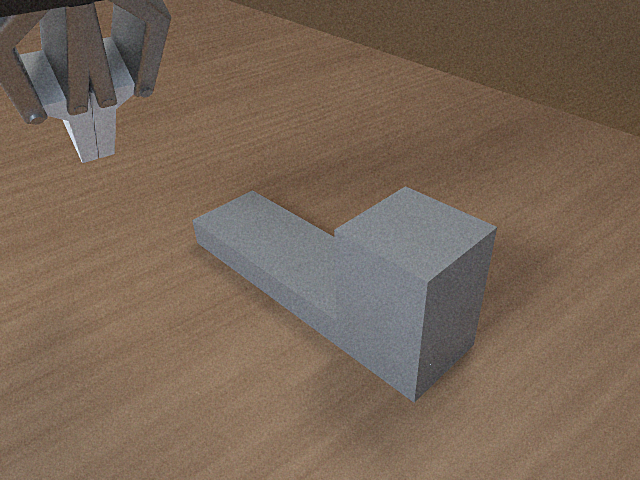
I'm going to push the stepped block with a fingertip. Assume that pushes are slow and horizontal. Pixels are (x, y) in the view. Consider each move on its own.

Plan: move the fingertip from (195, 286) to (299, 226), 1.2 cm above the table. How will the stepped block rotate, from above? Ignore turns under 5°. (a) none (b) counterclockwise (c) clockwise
c

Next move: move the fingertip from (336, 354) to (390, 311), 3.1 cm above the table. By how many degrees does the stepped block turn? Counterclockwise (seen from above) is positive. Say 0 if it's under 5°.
13

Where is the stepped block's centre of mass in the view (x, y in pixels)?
(355, 276)

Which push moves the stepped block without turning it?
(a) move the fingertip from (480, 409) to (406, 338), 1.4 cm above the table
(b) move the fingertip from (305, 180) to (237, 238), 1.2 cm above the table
(a)

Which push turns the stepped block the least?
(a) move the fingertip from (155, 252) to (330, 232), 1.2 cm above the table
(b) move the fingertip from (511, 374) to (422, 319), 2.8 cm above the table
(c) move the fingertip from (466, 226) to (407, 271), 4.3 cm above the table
(b)

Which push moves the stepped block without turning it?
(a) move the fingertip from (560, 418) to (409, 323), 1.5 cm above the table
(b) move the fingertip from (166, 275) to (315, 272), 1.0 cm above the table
(a)

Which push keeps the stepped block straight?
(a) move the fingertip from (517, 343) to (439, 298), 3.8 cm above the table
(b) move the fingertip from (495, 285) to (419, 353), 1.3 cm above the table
(a)
